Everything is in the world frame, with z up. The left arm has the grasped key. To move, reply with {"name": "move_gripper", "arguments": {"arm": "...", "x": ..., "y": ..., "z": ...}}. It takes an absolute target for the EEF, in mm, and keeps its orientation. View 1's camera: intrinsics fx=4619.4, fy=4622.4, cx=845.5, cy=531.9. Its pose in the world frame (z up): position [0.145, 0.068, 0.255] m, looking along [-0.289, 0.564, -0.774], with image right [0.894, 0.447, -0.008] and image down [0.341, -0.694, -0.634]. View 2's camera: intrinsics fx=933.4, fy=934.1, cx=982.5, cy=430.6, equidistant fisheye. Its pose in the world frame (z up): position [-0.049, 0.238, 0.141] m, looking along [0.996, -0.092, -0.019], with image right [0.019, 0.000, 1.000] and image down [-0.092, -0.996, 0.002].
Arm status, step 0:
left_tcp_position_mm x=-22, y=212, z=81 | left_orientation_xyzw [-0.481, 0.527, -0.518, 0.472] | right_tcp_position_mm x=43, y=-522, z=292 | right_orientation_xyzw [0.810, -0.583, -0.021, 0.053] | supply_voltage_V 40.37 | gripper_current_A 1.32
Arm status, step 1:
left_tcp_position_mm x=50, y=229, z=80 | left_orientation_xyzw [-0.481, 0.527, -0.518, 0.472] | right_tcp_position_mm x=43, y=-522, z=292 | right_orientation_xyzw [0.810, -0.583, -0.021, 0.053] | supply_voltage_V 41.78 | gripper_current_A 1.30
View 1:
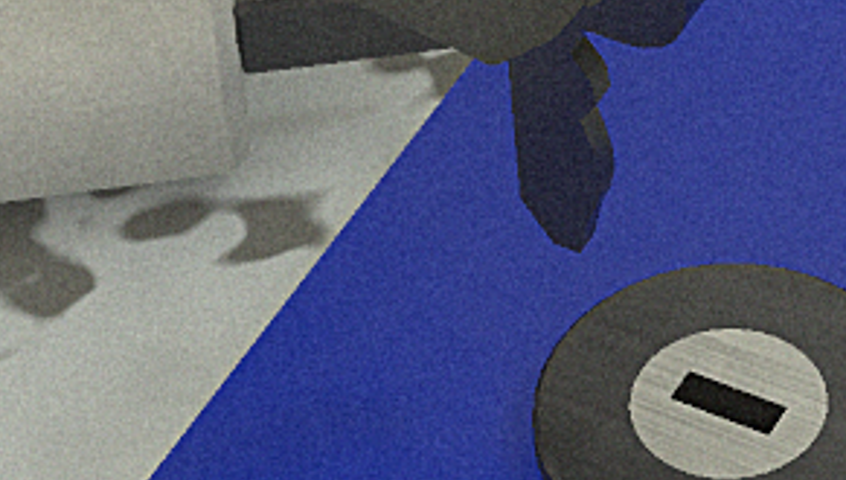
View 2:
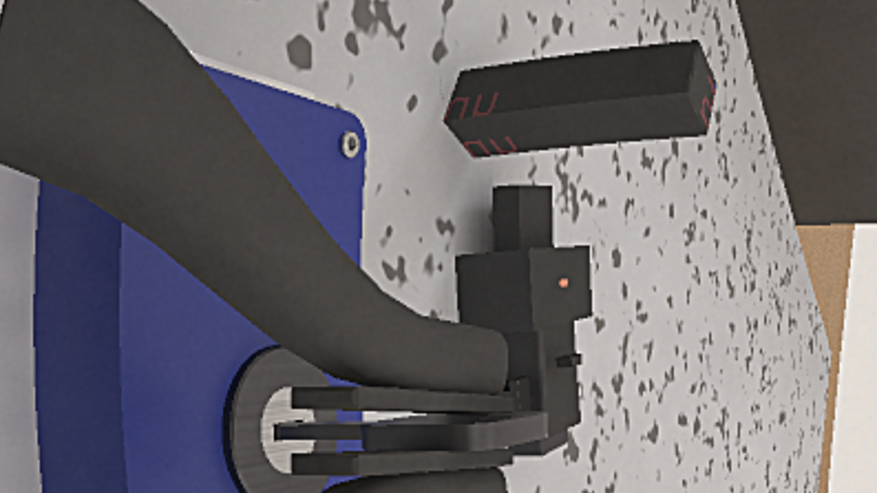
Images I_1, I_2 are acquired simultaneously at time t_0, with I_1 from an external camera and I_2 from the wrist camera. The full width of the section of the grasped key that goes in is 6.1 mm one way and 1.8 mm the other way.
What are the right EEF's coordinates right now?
x=43, y=-522, z=292
